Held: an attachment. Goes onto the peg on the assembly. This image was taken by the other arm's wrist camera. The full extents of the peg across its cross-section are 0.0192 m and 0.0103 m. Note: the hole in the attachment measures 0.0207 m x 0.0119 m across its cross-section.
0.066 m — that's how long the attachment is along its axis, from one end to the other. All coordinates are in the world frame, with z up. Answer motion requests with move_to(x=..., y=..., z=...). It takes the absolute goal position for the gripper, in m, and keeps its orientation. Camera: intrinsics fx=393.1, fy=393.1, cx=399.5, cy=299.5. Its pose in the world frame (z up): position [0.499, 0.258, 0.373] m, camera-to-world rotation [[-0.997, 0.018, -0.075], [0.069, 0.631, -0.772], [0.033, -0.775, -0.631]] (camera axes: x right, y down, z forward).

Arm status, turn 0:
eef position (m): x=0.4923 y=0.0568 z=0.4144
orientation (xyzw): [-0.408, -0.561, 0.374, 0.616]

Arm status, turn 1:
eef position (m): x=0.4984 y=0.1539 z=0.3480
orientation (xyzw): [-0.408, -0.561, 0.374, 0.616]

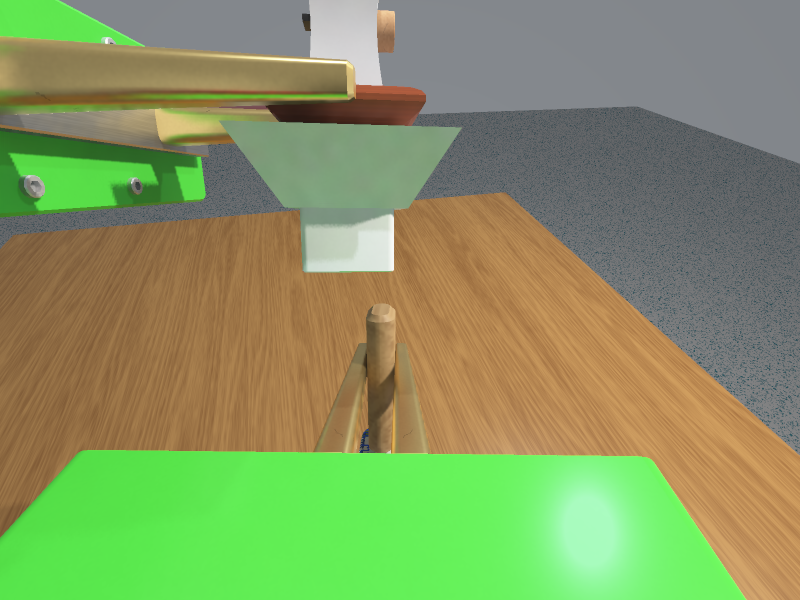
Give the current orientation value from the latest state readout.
[-0.408, -0.561, 0.374, 0.616]
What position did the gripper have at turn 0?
x=0.4923 y=0.0568 z=0.4144
